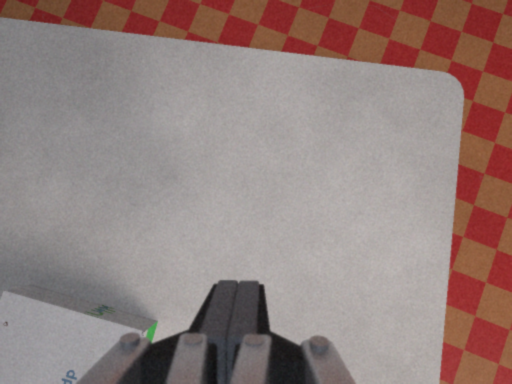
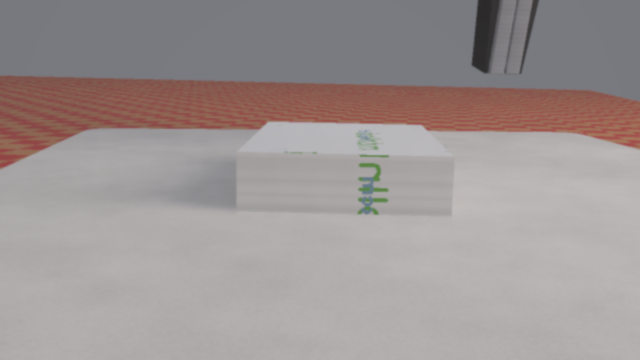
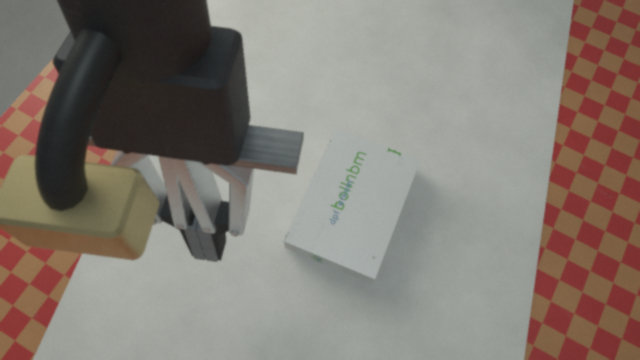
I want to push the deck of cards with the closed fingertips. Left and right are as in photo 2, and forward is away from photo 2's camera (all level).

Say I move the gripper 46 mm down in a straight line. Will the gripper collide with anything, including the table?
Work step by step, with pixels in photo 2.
Path of the gripper's tip: (496, 69) to (489, 169)
Height above the table: 41 mm to -5 mm
After 40 mm, a finger hits the table at (495, 163).
Answer: Yes
